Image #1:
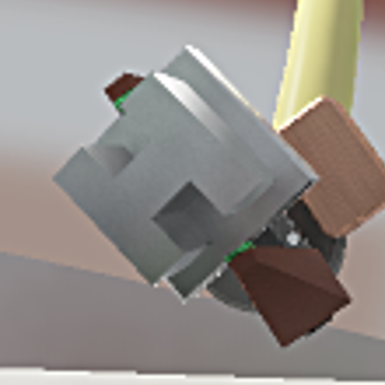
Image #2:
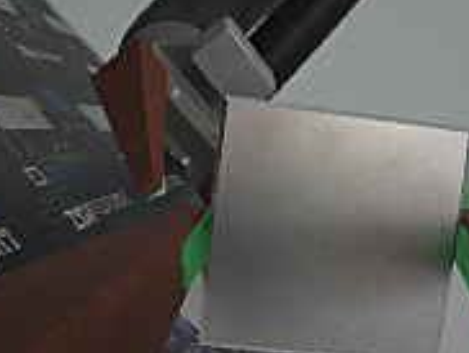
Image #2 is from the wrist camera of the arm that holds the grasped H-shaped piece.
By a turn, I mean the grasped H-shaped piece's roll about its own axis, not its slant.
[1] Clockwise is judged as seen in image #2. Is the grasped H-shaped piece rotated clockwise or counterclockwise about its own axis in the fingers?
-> Clockwise
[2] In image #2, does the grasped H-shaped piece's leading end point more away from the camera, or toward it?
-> Away
